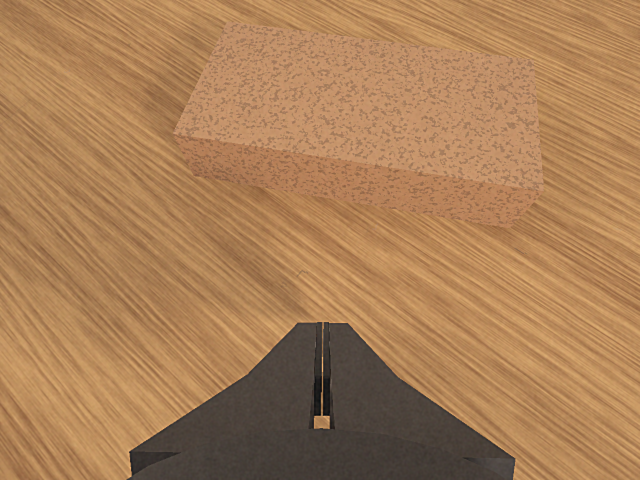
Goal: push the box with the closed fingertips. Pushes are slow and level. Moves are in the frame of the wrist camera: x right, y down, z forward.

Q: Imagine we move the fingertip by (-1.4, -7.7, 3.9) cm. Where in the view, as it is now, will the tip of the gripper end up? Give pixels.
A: (287, 124)

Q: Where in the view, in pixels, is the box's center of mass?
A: (360, 118)

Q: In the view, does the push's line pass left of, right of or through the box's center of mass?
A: Left of it

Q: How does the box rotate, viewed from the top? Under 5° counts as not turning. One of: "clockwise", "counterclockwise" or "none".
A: clockwise
